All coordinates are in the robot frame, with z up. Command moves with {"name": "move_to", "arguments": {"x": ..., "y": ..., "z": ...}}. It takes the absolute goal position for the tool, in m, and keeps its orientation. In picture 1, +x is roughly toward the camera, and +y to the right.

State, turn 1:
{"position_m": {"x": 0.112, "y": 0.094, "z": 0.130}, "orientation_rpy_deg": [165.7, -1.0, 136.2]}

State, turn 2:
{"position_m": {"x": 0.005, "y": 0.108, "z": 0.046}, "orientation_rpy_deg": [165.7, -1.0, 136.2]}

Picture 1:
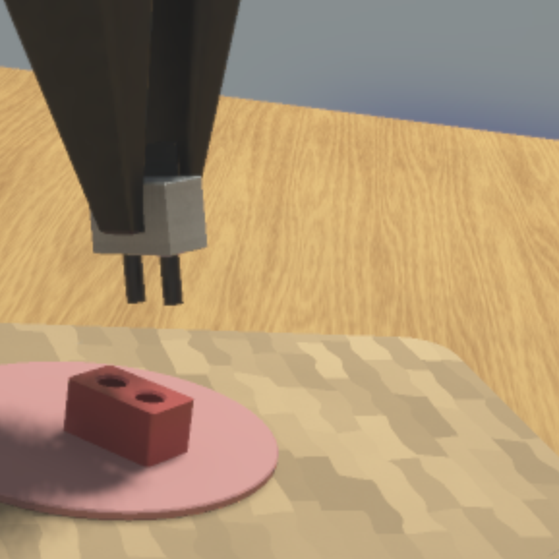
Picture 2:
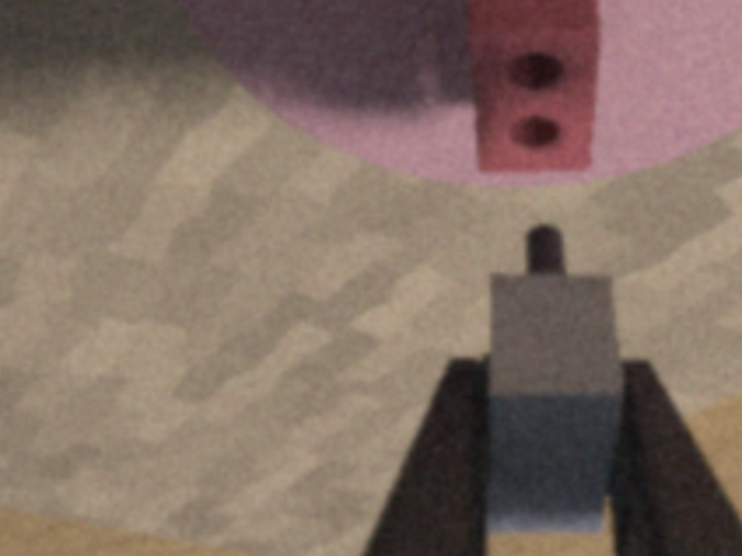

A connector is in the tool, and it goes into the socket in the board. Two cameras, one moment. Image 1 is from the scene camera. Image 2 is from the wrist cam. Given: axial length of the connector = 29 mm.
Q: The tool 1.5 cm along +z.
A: {"name": "move_to", "arguments": {"x": 0.005, "y": 0.108, "z": 0.061}}

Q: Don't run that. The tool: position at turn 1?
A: {"x": 0.112, "y": 0.094, "z": 0.130}
